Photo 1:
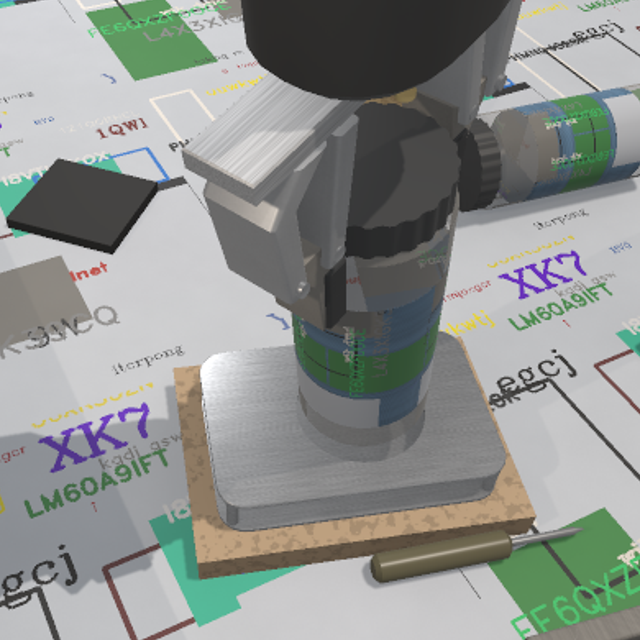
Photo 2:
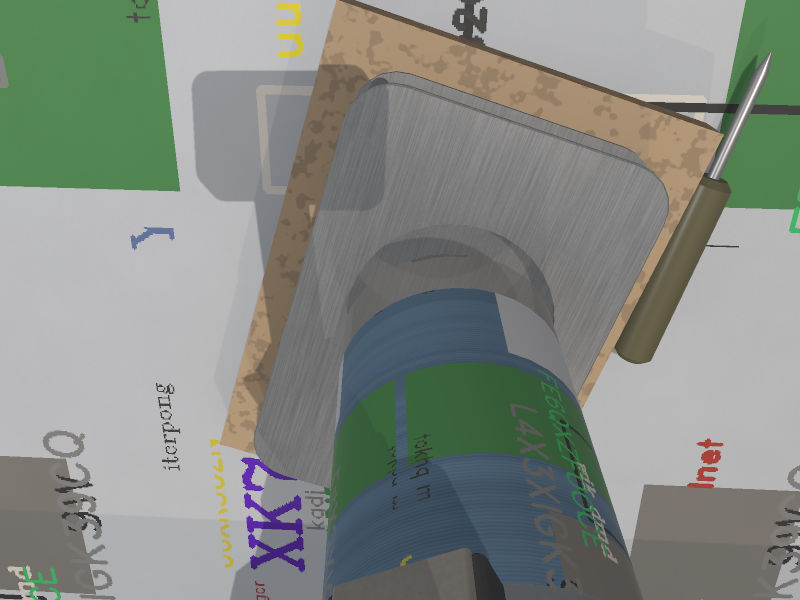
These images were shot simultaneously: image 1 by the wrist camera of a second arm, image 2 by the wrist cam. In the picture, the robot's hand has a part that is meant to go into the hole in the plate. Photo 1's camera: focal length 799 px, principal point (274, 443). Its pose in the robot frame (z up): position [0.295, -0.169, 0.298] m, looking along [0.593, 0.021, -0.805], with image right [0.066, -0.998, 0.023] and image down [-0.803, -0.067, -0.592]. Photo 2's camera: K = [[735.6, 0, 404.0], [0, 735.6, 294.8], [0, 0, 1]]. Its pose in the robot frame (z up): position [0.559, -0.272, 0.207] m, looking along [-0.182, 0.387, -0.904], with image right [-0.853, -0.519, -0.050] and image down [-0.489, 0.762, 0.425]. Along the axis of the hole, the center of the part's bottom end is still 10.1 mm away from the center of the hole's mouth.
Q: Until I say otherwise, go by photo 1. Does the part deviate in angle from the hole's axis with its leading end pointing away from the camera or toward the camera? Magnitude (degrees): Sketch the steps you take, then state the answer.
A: If it were straight, the part would be seen about 41° from end-on
It's seen about 32° from end-on
Its back end leans 41 - 32 = 9° toward the camera, so its leading end points away from the camera
Final answer: away, 9°
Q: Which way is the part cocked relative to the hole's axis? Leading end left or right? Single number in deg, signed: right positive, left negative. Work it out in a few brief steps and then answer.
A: Leading end at (362, 392)
50 mm back along its center line: (365, 319)
If it were straight, that would be at (377, 304)
The difference has a component of 10.0 px left
At about 2.77 px/mm, that's 10.0 / 2.77 = 3.6 mm
Its back end leans asin(3.6 / 50) = 4° that way, so its leading end points right
Final answer: +4
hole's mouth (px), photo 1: (360, 409)
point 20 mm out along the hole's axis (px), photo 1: (365, 378)
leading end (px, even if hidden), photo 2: (446, 339)
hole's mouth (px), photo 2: (449, 321)
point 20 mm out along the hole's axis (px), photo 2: (450, 359)
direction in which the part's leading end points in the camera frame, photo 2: [-0.02, -0.56, 0.83]
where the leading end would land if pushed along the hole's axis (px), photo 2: (446, 320)
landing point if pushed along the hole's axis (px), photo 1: (359, 407)
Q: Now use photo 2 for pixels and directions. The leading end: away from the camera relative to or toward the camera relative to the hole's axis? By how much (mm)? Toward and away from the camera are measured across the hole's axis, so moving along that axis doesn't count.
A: toward, 0.3 mm
